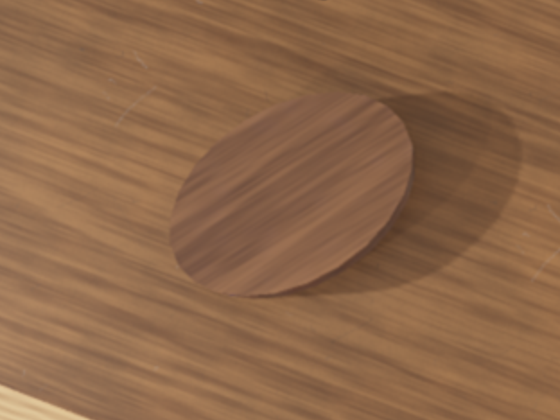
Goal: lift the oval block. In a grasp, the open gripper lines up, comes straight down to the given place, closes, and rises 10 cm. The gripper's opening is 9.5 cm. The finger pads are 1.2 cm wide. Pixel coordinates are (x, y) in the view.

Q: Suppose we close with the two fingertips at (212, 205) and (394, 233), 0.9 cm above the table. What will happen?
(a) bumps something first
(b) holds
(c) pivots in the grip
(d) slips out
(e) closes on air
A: a
